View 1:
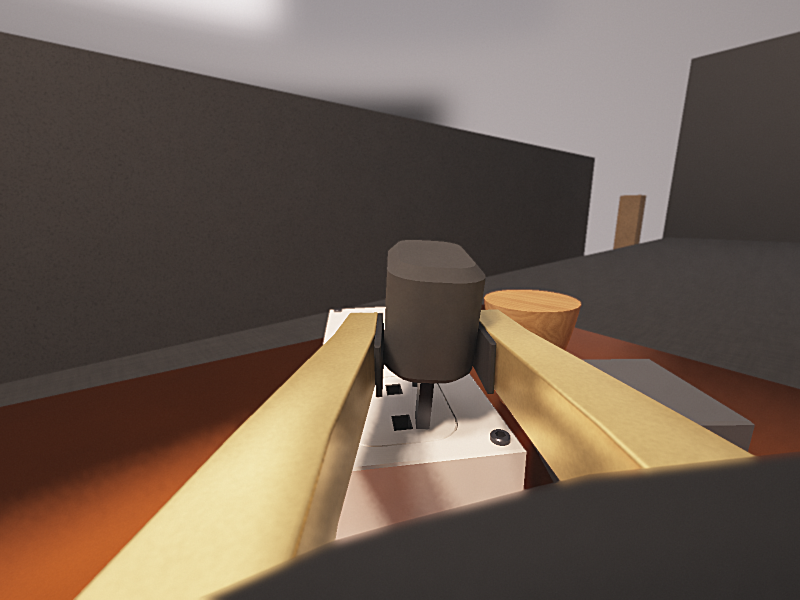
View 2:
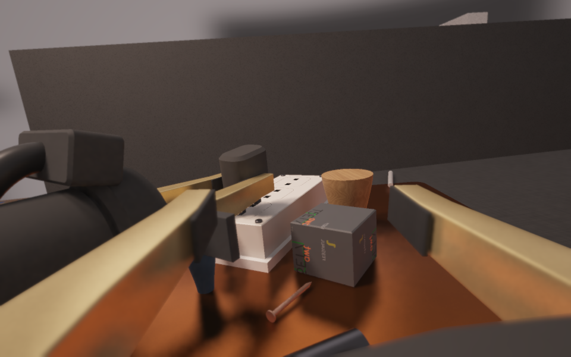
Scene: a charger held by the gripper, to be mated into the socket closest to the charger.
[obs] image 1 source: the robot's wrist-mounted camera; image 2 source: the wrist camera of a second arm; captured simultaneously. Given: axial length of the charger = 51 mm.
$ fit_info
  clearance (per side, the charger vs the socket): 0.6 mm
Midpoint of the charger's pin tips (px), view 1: (419, 401)
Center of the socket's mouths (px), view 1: (397, 404)
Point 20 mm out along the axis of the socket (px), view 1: (396, 350)
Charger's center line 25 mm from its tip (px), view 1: (425, 334)
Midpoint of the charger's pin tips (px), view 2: (250, 208)
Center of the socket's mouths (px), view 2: (246, 209)
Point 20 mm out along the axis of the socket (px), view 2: (243, 187)
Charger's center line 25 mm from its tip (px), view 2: (246, 181)
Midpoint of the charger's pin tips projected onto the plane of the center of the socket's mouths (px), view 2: (250, 211)
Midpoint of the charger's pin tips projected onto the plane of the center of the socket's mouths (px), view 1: (419, 409)

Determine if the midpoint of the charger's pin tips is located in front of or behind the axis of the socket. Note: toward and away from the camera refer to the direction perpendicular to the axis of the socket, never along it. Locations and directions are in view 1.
In front

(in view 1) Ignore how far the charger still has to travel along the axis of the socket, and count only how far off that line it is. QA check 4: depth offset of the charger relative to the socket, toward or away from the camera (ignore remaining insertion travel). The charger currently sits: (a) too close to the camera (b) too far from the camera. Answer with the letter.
a

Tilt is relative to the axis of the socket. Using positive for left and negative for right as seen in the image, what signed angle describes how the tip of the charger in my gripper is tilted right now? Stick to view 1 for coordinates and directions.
4°

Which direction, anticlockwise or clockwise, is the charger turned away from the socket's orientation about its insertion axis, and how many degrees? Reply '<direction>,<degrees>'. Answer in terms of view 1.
clockwise,6

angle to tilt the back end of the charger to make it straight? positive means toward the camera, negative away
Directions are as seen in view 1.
-6°

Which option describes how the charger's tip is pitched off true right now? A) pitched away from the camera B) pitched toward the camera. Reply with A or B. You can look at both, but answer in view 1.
A
